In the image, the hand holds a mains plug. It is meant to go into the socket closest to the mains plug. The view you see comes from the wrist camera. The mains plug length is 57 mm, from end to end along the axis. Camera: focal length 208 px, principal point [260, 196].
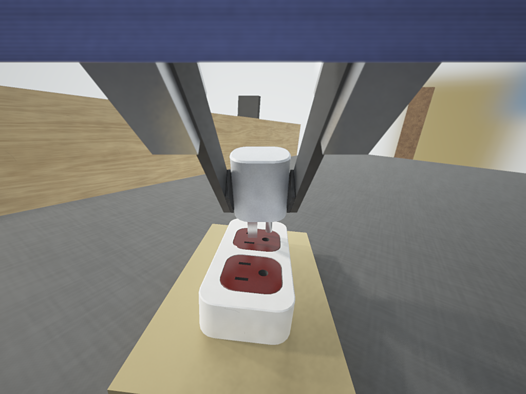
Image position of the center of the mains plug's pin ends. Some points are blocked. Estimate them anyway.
[260, 231]

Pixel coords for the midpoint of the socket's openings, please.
[257, 238]

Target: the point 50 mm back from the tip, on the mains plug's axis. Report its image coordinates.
[260, 165]

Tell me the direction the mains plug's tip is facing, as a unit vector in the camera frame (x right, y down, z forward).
[0.00, 0.84, 0.54]

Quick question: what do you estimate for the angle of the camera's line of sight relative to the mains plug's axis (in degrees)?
48 deg

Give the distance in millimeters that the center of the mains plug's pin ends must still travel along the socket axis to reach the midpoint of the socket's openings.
6.3 mm

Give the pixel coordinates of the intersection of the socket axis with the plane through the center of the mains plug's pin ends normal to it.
[258, 230]

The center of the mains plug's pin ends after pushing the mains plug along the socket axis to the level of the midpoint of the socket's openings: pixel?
[259, 238]

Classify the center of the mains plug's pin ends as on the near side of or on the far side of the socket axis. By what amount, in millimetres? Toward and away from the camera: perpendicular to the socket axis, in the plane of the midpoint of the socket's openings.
near side, 0.1 mm

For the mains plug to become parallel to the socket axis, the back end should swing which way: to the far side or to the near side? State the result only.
far side

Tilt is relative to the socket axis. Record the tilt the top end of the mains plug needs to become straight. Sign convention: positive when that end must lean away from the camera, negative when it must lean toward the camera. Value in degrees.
14°

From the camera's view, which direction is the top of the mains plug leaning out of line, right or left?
Left
